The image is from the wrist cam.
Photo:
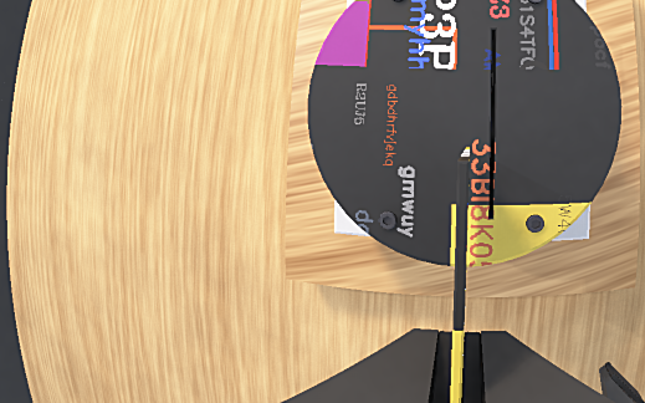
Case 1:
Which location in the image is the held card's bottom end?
(465, 244)

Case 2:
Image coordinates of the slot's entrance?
(492, 123)

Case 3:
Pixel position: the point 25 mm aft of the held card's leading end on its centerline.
(464, 270)

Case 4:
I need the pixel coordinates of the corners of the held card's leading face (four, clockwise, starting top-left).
(466, 152), (469, 152), (464, 329), (461, 329)

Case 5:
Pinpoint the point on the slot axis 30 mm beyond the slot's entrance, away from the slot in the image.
(501, 117)

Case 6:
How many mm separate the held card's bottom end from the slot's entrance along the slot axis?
Can't tell exactly when looking along the axis: probably 0 to 9 mm. A look from the side would settle it.

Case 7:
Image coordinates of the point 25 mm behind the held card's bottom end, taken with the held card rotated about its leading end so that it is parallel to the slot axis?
(465, 270)

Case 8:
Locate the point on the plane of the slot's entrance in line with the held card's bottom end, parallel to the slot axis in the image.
(465, 240)

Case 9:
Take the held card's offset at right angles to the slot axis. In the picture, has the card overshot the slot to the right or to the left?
It has overshot to the left.

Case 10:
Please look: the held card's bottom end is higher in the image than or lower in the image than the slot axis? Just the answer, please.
Lower

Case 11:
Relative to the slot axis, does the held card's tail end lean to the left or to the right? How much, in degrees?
1 degree left
